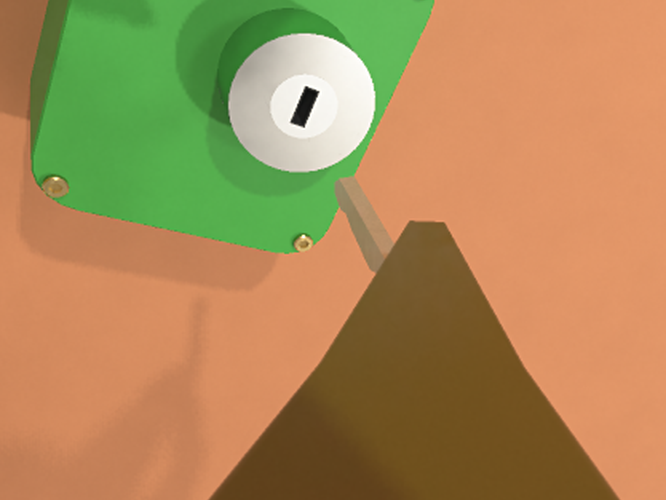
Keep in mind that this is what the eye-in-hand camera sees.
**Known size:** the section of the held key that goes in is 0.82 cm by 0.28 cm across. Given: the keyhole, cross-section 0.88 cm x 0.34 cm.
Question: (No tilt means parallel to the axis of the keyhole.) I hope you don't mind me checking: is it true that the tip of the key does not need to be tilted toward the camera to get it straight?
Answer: Yes

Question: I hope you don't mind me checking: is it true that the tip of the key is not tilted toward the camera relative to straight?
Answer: No

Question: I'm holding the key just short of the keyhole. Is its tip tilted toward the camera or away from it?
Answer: Toward the camera.

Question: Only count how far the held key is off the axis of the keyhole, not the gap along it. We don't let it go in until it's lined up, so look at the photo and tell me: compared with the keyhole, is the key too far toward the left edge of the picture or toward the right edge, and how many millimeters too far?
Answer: Toward the left edge, 1 mm

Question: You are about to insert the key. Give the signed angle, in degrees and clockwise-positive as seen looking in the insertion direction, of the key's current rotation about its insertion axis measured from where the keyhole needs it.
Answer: -26°
